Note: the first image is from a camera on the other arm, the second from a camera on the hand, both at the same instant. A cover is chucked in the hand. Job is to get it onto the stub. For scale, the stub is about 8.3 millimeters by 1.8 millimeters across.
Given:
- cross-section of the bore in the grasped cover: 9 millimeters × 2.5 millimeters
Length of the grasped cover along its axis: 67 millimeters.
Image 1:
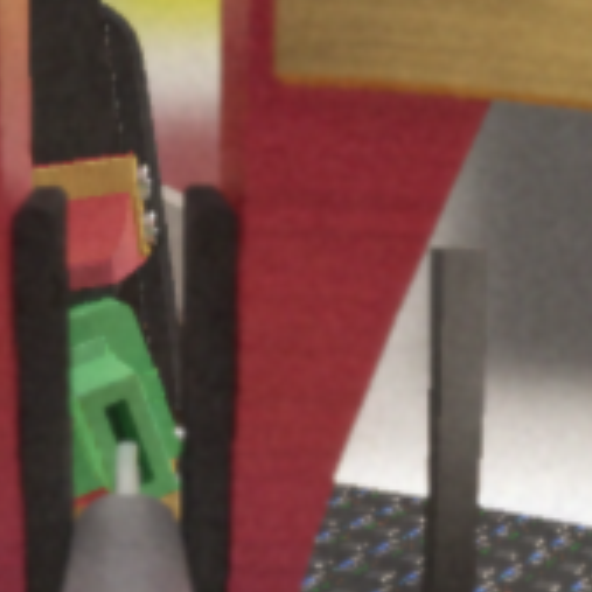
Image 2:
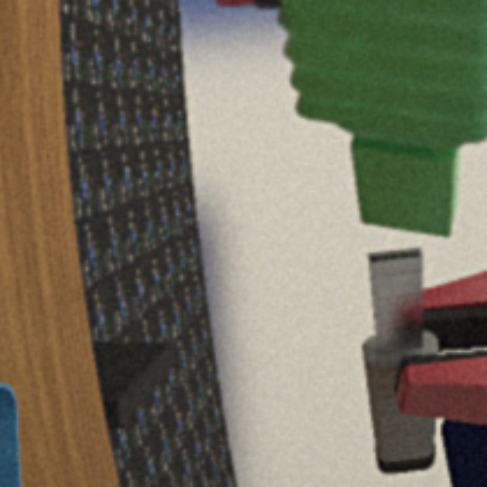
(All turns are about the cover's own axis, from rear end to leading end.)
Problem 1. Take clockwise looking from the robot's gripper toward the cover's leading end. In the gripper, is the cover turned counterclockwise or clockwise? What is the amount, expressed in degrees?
13° clockwise
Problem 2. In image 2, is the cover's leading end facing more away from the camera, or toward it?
Away
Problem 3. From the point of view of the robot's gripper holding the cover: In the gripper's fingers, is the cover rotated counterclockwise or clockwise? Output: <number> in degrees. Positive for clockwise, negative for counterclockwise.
+13
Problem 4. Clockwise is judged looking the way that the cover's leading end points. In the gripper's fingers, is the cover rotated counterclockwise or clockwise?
Clockwise
